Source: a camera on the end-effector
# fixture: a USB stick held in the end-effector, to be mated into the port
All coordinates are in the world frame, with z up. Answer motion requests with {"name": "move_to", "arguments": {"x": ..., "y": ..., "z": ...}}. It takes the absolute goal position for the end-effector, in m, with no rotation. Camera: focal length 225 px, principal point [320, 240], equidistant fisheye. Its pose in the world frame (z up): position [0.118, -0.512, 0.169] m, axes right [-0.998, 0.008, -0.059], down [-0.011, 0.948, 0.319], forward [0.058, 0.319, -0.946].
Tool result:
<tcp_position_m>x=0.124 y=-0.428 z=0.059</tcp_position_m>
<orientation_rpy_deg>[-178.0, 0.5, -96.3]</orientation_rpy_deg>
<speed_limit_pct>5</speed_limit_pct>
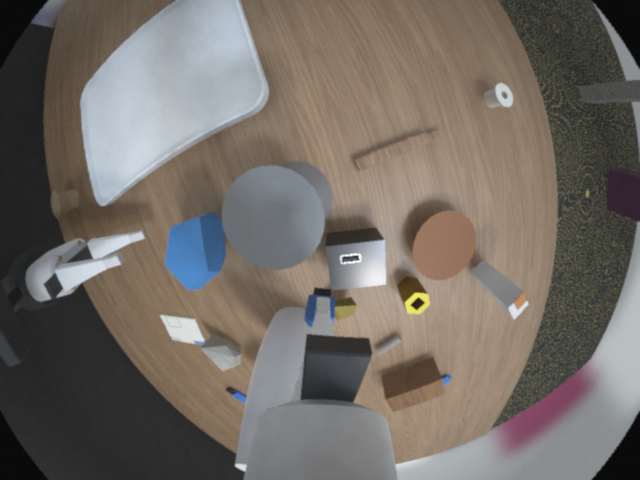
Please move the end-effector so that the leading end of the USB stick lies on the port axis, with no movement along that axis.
{"name": "move_to", "arguments": {"x": 0.105, "y": -0.452, "z": 0.059}}

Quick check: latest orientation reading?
[-178.0, 0.5, -96.3]
